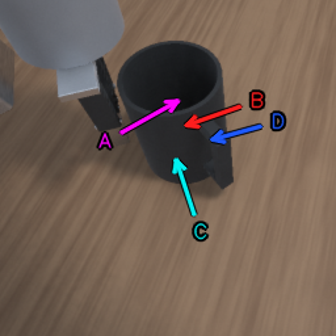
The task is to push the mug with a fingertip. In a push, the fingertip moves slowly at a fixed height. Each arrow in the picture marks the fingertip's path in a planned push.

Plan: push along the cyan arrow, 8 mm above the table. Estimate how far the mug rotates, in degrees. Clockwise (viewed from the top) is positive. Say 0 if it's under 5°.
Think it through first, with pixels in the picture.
The push goes from [194, 214] to [176, 160].
In the picture, it goes mostly up.
The center of mass is at [184, 125]. Projected to the push's height, it's at [189, 147].
The push's line passes left of the center of mass.
Pushing up, left of the center of mass, turns it clockwise.
Answer: 26
